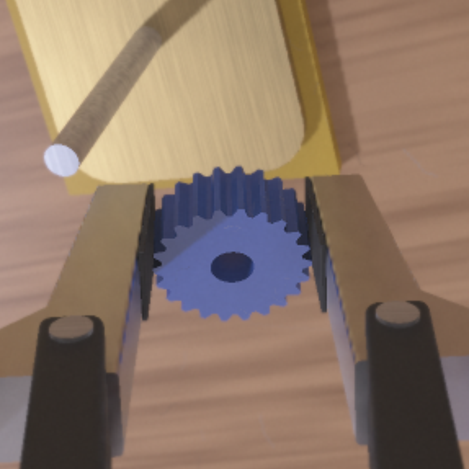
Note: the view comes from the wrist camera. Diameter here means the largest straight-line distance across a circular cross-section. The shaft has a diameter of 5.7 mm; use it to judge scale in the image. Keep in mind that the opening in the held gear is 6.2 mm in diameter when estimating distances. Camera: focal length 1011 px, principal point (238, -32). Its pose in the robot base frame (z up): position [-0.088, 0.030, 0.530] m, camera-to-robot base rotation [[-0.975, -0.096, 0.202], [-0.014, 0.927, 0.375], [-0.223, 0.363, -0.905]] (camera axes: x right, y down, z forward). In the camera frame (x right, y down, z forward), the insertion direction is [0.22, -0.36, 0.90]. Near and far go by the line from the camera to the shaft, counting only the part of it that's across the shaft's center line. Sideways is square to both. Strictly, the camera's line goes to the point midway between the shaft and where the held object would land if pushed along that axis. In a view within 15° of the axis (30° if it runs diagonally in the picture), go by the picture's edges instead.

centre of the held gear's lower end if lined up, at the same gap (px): (50, 176)
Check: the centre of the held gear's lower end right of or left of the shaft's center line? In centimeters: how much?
right, 2.70 cm
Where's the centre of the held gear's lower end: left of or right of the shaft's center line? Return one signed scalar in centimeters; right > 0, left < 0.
2.70
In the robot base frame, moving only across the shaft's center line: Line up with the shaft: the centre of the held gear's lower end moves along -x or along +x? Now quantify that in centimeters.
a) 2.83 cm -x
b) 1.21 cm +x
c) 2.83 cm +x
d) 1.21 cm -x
c
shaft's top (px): (61, 160)
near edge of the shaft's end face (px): (68, 147)
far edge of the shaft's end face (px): (55, 173)
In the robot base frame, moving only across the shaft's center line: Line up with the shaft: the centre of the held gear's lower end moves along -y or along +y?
-y
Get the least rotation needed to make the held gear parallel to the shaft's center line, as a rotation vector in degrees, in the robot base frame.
[10, 15, 0]
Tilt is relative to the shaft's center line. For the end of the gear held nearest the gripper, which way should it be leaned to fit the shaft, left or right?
left
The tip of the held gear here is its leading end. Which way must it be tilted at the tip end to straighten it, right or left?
right
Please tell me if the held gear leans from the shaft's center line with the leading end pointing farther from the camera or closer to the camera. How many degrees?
closer, 3°
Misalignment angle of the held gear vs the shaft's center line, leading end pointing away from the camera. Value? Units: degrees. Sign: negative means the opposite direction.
-3
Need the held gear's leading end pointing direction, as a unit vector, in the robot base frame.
[0.26, -0.17, -0.95]
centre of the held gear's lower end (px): (230, 223)
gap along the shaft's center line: 0.46 cm
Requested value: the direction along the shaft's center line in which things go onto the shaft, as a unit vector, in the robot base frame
[0.00, 0.00, -1.00]
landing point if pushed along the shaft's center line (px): (237, 205)
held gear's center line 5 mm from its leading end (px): (231, 248)
